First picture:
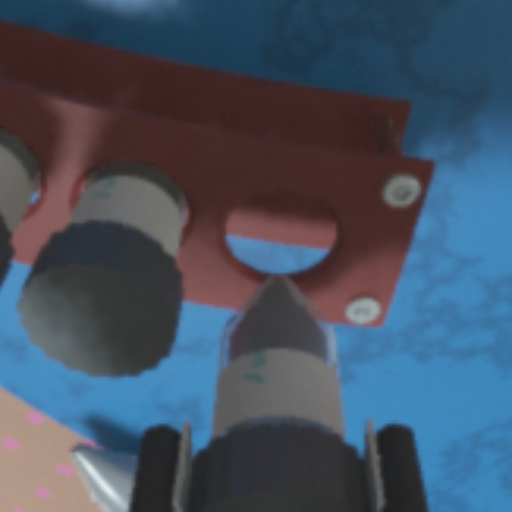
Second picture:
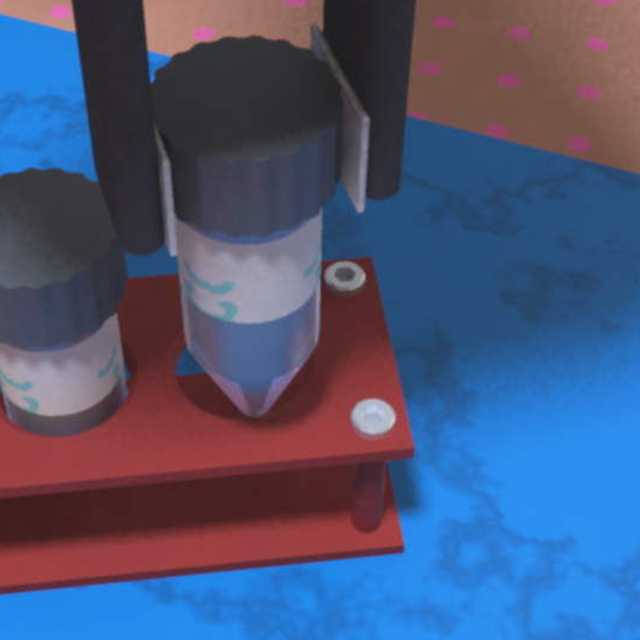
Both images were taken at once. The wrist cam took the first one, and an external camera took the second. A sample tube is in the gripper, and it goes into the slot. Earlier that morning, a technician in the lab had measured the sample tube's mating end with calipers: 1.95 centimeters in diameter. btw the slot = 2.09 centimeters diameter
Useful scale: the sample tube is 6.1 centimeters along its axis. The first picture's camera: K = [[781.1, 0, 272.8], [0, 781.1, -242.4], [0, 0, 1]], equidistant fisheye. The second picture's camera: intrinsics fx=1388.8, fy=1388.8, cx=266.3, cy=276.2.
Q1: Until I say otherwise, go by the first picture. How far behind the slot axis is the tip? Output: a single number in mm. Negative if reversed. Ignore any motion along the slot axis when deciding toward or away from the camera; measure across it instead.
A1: 10.0
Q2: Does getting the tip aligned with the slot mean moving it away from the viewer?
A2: No
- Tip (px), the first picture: (277, 283)
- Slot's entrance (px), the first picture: (281, 239)
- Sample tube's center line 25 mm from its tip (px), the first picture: (278, 369)
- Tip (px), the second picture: (254, 404)
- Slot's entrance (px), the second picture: (240, 361)
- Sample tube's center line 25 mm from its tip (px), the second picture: (250, 294)
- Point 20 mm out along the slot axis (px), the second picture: (236, 275)
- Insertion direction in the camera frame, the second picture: [0.01, 0.68, 0.73]
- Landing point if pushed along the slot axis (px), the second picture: (254, 410)
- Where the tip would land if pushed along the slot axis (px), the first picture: (277, 278)
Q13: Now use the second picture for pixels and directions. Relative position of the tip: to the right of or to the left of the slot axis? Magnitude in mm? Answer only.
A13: 1.9 mm right
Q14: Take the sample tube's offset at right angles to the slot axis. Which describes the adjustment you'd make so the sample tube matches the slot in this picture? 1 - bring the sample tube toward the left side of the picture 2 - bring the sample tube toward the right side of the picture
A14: 1
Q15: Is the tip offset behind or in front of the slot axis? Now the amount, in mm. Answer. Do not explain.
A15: 9.8 mm in front
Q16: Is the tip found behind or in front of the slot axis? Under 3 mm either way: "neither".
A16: In front
